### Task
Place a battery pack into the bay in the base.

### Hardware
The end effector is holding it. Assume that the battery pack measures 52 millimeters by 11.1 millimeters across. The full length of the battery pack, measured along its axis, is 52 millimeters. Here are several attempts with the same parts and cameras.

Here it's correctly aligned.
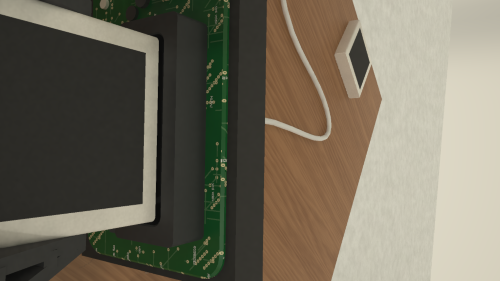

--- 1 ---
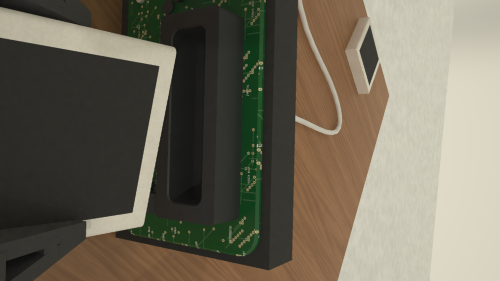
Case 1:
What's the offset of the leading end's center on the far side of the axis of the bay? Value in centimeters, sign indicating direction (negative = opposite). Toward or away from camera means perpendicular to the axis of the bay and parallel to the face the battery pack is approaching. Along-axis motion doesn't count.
0.19

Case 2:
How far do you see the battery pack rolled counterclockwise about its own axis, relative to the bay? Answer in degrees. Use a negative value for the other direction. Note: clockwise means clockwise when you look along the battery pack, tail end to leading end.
-16

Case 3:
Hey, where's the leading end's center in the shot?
[148, 136]

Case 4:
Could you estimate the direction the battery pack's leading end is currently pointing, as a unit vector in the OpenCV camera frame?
[0.63, 0.00, 0.78]

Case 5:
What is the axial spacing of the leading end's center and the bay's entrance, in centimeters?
1.28 cm

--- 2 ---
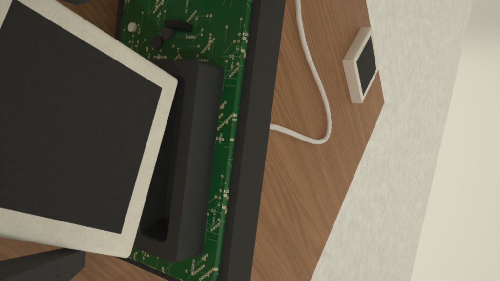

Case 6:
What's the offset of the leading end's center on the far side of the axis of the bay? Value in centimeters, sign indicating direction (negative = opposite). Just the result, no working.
-1.02

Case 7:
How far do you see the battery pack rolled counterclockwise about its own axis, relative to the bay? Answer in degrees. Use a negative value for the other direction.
7

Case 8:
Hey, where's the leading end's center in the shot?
[143, 162]

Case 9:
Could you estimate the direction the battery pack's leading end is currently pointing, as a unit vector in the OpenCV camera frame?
[0.57, 0.34, 0.75]

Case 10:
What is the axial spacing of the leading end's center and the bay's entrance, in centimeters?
1.65 cm

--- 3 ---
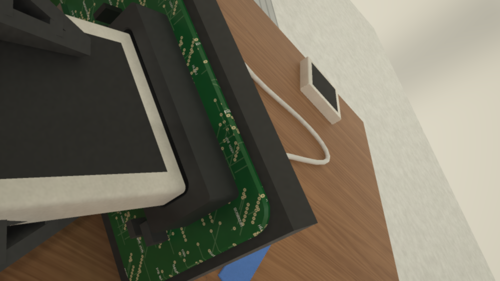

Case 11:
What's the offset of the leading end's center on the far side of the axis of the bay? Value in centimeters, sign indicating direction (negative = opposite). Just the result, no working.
-0.11

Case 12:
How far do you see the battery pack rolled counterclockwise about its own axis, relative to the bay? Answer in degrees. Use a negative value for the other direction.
0

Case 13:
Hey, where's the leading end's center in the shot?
[144, 115]

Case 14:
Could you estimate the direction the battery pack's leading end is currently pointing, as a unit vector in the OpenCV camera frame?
[0.56, 0.03, 0.83]

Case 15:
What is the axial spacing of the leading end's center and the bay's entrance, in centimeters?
0.02 cm

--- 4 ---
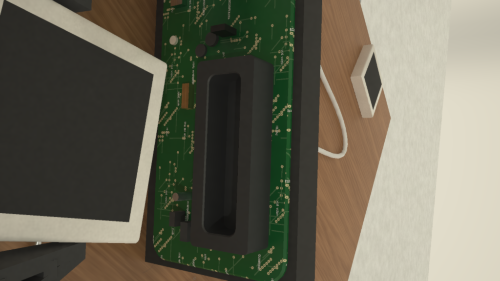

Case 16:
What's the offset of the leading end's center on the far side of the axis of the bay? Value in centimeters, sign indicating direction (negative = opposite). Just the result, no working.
0.68

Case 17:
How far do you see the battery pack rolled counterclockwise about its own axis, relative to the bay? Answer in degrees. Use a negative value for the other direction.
0

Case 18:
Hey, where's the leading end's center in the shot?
[140, 149]

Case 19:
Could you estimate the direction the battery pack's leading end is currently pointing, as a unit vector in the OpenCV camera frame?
[0.50, 0.21, 0.84]

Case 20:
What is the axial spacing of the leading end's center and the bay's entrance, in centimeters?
2.95 cm

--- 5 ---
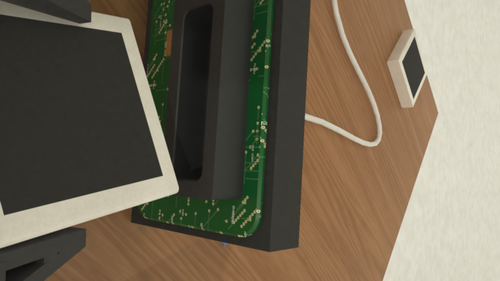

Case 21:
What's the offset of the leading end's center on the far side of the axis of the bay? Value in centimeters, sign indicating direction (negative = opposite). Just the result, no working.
0.24

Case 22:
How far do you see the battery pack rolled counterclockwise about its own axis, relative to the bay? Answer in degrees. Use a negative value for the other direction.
16

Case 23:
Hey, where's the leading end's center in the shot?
[141, 109]

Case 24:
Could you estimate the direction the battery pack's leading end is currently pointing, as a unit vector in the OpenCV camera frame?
[0.52, -0.10, 0.85]

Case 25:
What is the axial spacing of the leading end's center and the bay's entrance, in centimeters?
1.49 cm

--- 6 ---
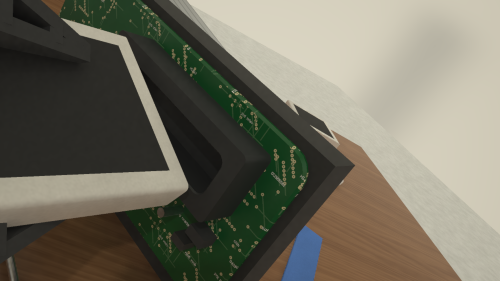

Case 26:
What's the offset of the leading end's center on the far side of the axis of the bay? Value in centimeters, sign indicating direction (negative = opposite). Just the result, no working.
-0.06

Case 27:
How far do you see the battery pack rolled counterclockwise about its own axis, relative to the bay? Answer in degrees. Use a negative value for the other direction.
-19

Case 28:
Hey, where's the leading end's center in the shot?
[144, 117]

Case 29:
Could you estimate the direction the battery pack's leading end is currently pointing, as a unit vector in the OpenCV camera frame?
[0.56, 0.03, 0.83]

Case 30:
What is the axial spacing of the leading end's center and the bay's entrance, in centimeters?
0.58 cm

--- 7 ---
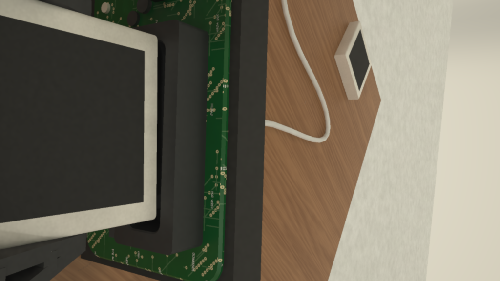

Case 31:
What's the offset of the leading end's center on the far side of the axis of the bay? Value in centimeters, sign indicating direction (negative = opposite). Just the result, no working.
0.00

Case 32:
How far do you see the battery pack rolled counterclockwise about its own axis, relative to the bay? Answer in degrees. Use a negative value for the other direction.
1

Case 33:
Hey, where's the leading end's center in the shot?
[143, 127]

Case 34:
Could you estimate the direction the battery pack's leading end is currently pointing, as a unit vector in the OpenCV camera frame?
[0.55, 0.01, 0.83]

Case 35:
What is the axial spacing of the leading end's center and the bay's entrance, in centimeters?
0.06 cm
